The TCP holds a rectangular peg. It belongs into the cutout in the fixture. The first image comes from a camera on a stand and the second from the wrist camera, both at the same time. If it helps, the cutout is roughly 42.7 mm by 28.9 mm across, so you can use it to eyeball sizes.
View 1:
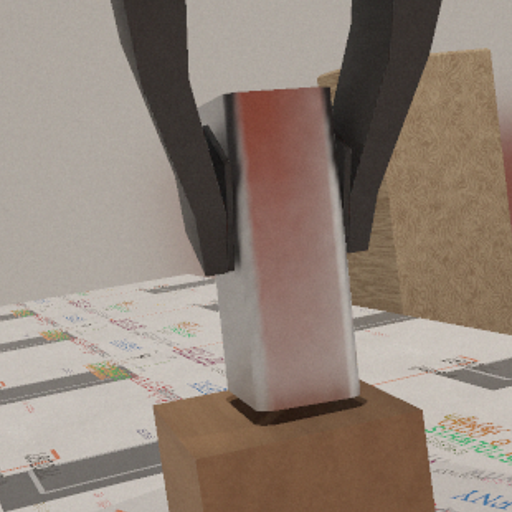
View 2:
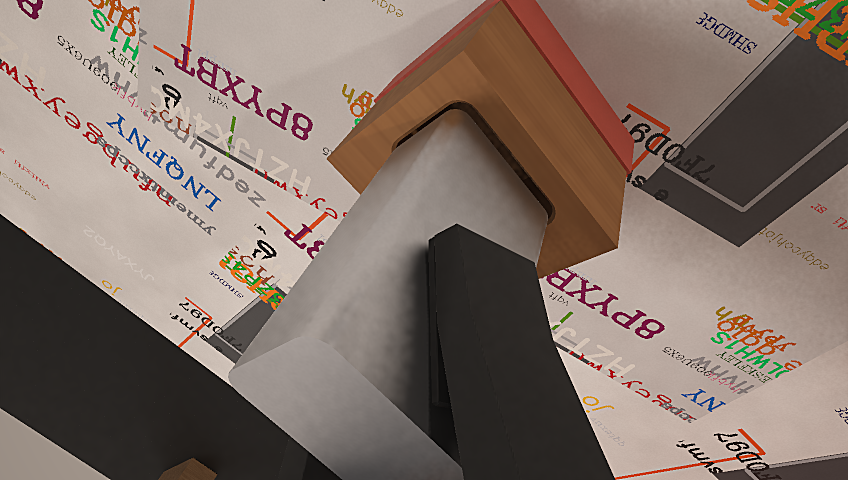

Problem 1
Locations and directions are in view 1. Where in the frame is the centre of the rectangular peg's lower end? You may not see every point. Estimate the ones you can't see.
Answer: (291, 391)
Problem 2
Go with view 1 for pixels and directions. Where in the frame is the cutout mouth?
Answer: (293, 400)
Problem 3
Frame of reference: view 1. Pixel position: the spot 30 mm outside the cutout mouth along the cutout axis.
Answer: (278, 292)
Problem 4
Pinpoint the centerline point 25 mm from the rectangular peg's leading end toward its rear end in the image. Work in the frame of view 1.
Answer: (281, 300)
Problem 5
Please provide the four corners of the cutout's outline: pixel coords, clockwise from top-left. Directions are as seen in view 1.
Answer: (225, 396), (320, 377), (369, 403), (261, 427)
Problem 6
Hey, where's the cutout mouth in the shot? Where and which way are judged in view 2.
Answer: (472, 182)
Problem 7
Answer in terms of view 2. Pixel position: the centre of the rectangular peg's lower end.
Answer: (468, 188)
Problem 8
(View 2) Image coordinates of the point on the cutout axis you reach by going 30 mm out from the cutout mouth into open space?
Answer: (439, 250)
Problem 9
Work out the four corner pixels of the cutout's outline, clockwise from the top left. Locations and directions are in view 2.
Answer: (388, 149), (462, 96), (559, 216), (480, 253)
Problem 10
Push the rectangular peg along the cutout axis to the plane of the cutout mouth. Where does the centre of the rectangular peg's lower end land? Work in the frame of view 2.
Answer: (471, 183)
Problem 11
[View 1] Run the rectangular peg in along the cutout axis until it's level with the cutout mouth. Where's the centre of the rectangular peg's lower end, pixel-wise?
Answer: (292, 400)
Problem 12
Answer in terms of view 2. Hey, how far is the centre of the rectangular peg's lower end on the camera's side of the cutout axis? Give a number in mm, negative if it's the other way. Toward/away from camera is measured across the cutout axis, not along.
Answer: -0.3
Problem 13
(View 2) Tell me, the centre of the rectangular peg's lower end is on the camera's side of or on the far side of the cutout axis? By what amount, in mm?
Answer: 0.3 mm to the far side
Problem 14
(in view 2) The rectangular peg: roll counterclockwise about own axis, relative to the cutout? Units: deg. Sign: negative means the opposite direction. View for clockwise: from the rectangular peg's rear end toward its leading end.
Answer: 0
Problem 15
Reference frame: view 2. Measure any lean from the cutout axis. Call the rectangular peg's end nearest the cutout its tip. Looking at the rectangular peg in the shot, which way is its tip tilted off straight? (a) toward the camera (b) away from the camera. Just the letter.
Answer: b
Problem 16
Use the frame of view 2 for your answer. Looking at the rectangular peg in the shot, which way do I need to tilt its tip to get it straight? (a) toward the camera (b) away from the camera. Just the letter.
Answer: a
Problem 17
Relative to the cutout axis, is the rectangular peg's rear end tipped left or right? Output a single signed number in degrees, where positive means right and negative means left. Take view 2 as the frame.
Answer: 0
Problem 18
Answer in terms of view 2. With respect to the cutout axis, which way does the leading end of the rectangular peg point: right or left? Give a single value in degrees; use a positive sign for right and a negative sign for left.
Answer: 0
